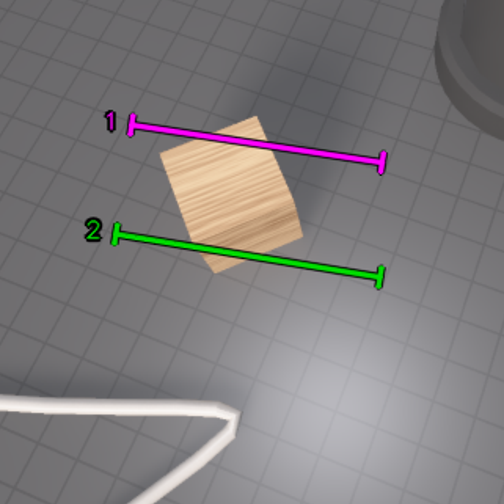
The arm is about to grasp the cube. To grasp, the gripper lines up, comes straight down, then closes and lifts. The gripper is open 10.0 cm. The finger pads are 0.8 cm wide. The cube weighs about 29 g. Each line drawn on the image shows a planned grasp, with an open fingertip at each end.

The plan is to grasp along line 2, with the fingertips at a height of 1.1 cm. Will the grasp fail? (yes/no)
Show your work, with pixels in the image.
Open fingertips: (115, 234) and (379, 277)
Way in: clear.
The fingers overlap it by 2.5 cm from their tips.
They meet a corner or a slope.
That's too steep for friction to hold.
Answer: yes
